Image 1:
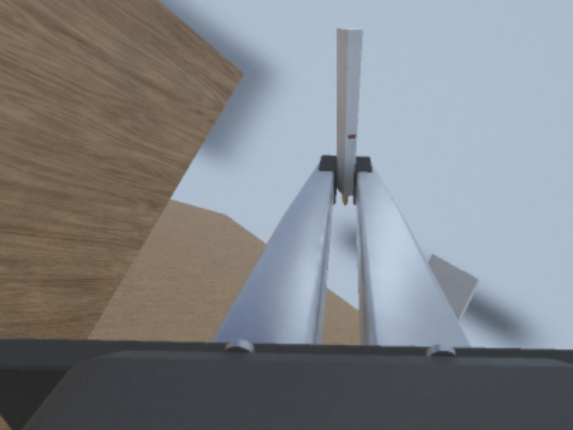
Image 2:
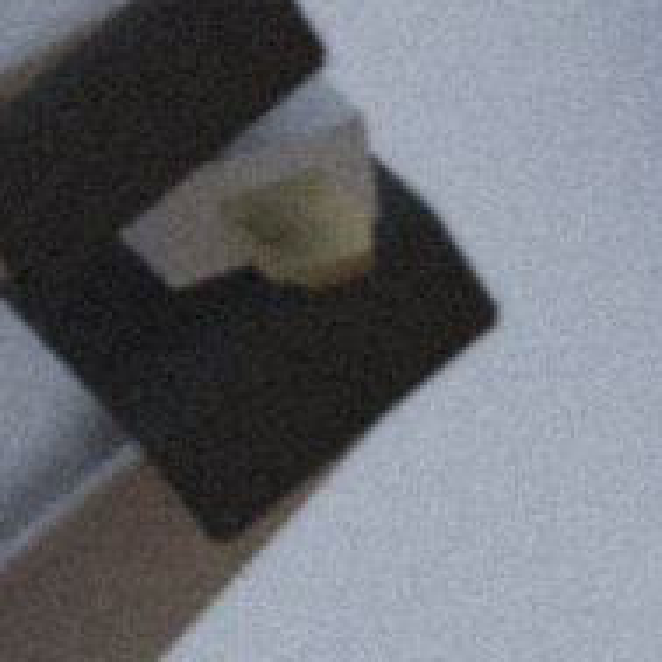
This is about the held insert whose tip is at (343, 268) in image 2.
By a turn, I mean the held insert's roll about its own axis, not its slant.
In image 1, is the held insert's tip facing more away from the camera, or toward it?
away

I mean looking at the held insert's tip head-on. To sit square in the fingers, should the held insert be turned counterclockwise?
yes
